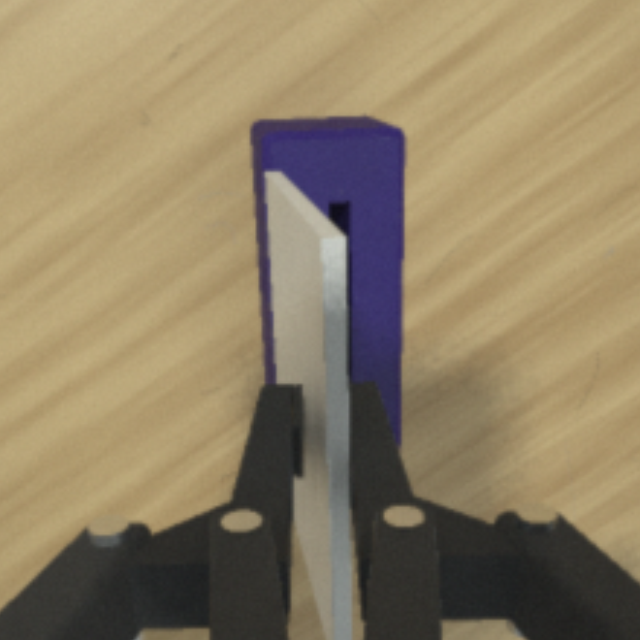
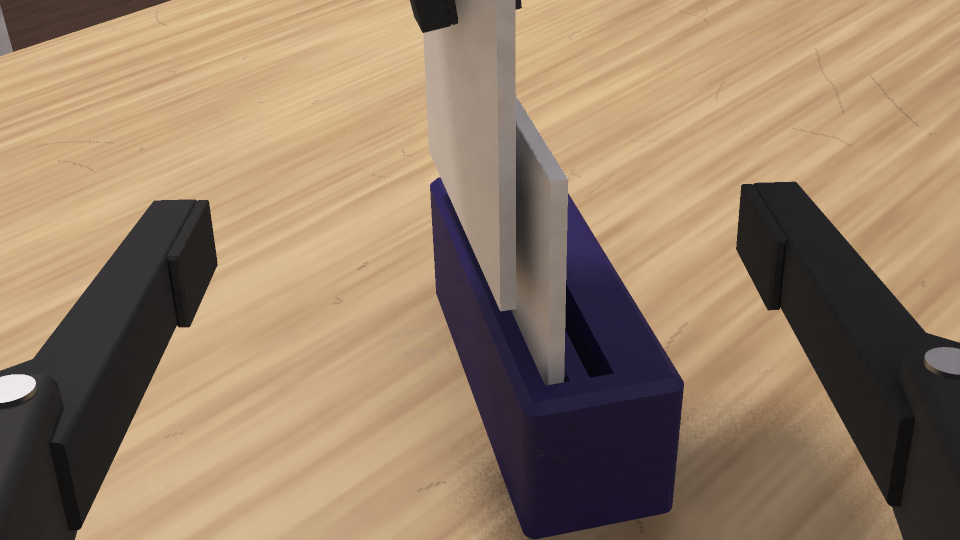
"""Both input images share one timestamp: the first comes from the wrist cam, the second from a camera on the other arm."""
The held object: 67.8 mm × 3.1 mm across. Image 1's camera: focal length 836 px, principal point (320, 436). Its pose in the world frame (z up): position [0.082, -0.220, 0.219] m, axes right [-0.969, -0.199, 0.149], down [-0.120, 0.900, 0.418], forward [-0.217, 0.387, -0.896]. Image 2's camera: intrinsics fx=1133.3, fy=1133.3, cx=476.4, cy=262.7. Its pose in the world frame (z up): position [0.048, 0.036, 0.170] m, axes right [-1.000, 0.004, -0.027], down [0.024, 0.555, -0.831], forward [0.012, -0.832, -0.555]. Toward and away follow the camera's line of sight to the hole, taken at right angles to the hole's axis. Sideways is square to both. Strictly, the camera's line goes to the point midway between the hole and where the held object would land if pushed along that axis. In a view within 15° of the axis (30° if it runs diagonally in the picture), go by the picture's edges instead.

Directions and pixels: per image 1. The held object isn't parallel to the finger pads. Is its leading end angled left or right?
Left
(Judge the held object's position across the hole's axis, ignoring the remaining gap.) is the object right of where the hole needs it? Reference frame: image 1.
no
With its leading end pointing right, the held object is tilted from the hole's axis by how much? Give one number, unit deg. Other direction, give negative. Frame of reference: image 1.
-1
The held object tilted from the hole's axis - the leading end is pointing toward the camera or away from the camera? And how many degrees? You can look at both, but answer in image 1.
Away, 1 degree
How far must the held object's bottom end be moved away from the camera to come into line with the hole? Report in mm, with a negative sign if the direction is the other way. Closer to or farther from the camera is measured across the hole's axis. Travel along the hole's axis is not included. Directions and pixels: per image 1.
14
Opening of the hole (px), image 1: (342, 351)
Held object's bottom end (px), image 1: (280, 332)
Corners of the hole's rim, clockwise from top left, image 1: (329, 202), (350, 201), (353, 480), (335, 481)
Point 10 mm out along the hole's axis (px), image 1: (349, 366)
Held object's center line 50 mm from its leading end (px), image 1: (315, 420)
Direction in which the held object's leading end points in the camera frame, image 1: [-0.16, -0.40, 0.90]
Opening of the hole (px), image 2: (549, 274)
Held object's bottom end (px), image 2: (467, 222)
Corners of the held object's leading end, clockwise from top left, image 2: (429, 152), (441, 150), (516, 309), (500, 312)
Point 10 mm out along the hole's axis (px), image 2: (549, 235)
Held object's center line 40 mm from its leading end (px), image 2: (462, 43)
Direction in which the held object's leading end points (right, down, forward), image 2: [0.02, 0.84, 0.54]
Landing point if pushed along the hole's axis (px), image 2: (469, 262)
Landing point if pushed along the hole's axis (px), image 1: (276, 318)
